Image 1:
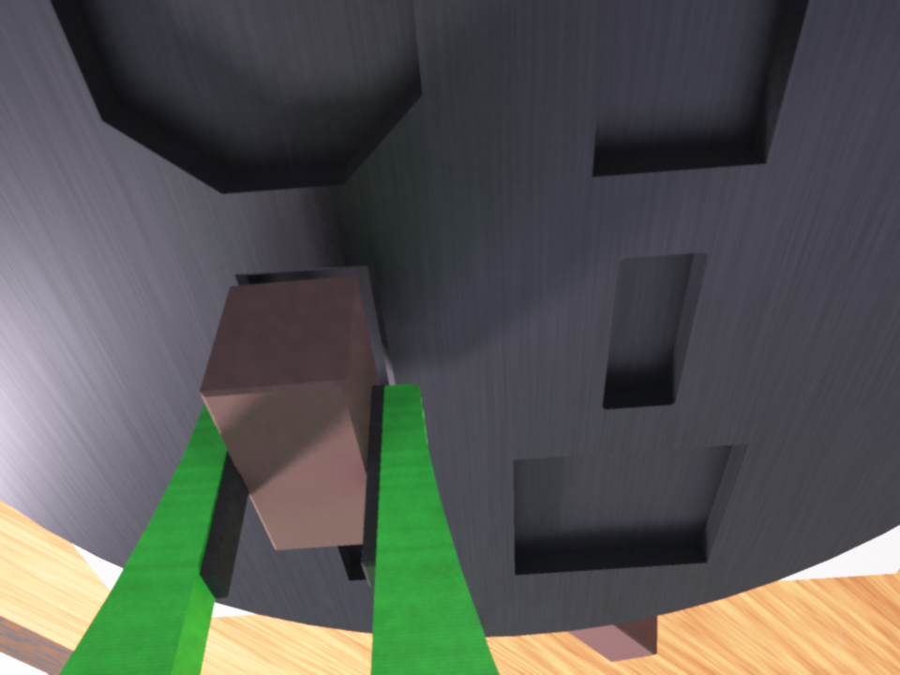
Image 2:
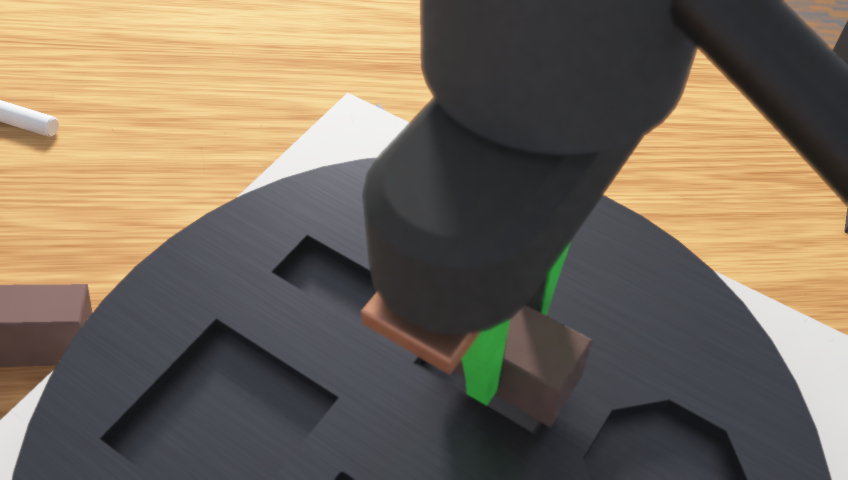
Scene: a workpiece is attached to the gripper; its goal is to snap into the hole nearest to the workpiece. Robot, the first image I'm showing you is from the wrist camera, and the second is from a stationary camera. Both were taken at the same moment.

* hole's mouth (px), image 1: (328, 362)
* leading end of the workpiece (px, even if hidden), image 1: (320, 368)
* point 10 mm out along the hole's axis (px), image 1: (324, 399)
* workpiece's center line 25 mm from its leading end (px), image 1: (305, 478)
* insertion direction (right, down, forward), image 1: [-0.03, -0.69, 0.72]
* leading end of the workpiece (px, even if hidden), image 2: (507, 369)
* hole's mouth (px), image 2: (491, 371)
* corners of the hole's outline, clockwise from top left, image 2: (453, 316), (565, 380), (532, 430), (418, 362)
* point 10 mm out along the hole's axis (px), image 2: (493, 356)
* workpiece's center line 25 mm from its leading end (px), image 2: (513, 330)
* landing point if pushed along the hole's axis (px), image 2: (505, 379)
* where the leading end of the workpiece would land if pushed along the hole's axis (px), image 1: (323, 342)
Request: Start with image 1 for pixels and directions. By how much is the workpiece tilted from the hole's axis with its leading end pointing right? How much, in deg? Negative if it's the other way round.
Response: 0
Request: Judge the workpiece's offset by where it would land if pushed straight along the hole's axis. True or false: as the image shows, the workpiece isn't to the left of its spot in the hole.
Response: False
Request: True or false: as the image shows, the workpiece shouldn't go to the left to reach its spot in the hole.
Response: True
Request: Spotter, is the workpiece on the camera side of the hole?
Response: Yes
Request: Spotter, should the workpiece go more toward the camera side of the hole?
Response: No
